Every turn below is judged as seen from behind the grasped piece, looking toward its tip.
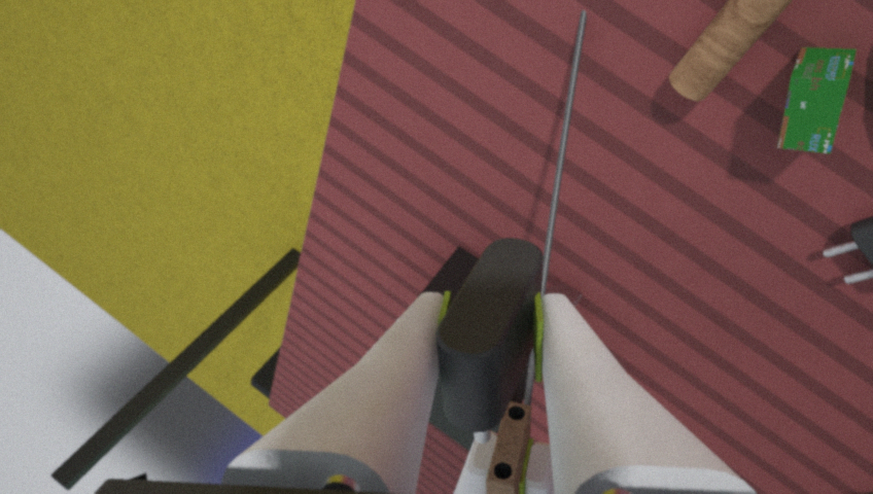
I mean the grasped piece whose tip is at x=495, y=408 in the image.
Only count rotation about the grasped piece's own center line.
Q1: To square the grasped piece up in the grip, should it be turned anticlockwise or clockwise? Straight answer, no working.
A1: anticlockwise
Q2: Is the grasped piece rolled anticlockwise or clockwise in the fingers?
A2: clockwise
